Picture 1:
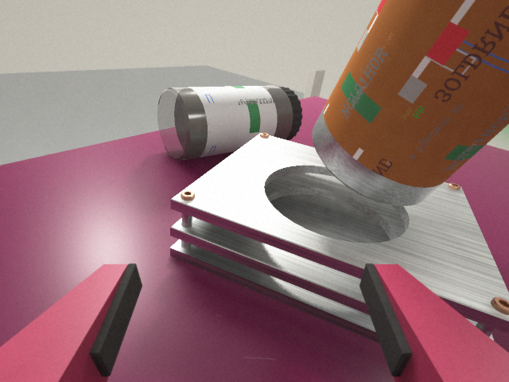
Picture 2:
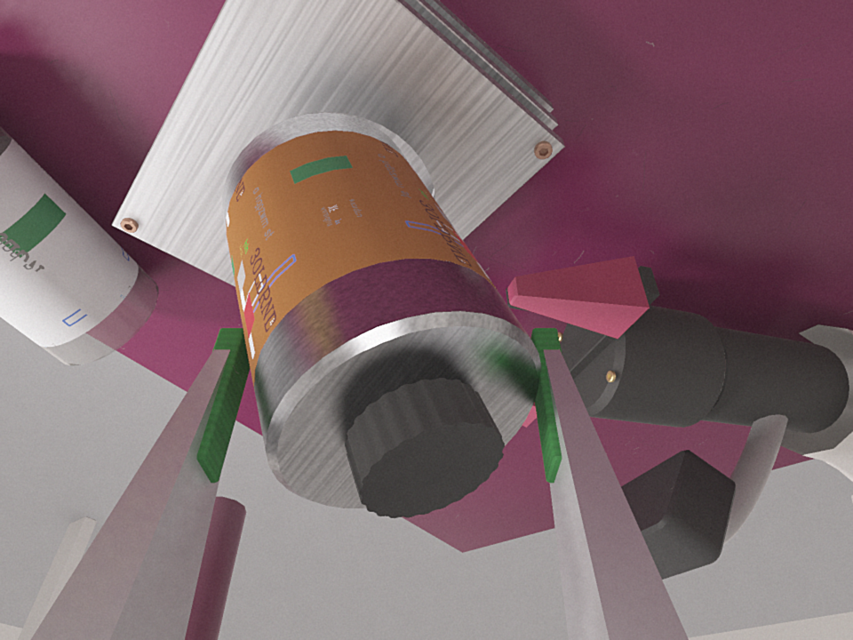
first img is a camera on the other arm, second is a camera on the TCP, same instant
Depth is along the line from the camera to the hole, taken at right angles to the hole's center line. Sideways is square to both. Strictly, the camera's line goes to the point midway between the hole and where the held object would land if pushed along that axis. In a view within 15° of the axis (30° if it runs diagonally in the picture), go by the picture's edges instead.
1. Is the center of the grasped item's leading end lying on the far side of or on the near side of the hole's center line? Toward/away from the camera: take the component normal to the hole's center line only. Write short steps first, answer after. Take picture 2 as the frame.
Picture 2: leading end at (321, 203), hole at (339, 203)
Picture 1: leading end at (369, 157), hole at (334, 196)
Let g be the gap along the axis, d the offset away from picture 2's camera, and s the offset to the right in picture 2
s ≈ -6.2 mm
In picture 2 it looks 1.4 mm out along the axis: 0.59 g + 0.81 d + 0.02 s = 1.4
In picture 1 it looks 24.0 mm out along the axis: 0.89 g - 0.17 d - 0.43 s = 24.0
Solving: g = 21.4 mm, d = -13.7 mm
Answer: near side

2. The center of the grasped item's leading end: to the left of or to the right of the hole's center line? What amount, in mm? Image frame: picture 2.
6.2 mm left

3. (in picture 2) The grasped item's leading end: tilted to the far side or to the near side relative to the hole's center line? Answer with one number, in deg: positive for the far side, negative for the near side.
9

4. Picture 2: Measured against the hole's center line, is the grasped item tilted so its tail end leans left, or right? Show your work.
Leading end at (321, 203)
50 mm back along its center line: (359, 294)
If it were straight, that would be at (297, 308)
The difference has a component of 57.1 px right
At about 3.63 px/mm, that's 57.1 / 3.63 = 15.7 mm
Its tail end leans asin(15.7 / 50) = 18° that way, so its leading end points left
Answer: right
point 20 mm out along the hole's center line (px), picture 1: (345, 161)
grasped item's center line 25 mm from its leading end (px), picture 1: (400, 117)
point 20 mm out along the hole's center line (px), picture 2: (333, 236)
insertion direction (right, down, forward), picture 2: [0.00, -0.73, 0.68]
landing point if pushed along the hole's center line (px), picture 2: (329, 169)
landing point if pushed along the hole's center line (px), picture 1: (356, 193)

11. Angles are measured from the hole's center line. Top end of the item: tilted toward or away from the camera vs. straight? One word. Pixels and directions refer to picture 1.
toward

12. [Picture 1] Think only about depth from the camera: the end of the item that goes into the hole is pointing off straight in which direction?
Away from the camera
